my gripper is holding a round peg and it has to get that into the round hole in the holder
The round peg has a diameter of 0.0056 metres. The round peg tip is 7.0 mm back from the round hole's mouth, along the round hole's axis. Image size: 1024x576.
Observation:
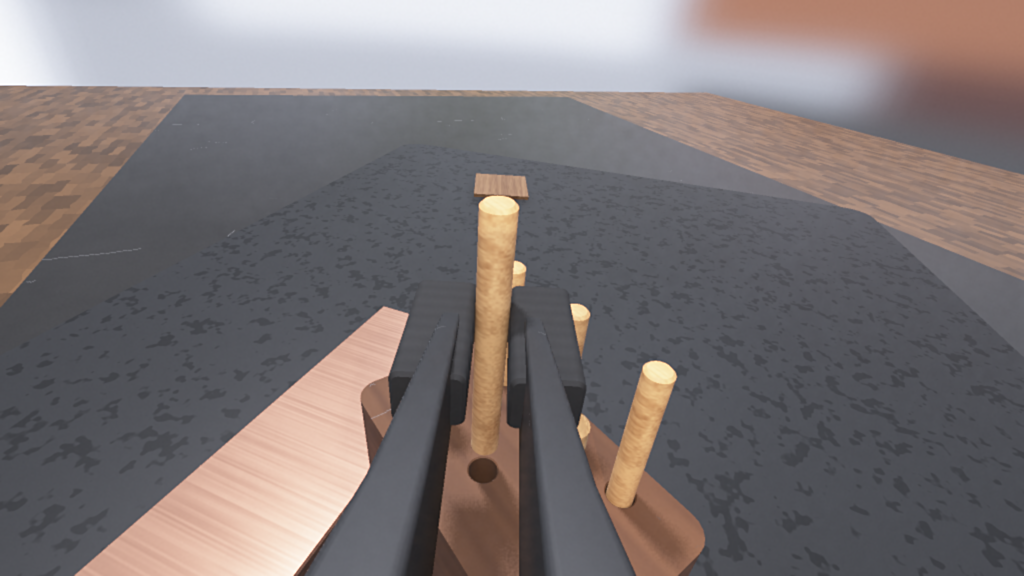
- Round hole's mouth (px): [483, 469]
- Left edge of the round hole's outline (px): [468, 468]
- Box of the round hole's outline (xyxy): [468, 457, 497, 482]
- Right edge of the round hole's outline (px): [497, 470]
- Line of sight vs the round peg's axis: 36°
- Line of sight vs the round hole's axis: 37°
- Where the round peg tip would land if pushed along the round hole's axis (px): [483, 467]

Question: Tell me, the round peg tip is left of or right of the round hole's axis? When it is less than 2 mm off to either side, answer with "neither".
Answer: neither

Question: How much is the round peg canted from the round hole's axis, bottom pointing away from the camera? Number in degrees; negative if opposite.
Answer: 3

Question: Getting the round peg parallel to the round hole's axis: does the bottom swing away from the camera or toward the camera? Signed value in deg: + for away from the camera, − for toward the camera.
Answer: -3
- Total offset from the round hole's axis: 0.6 mm
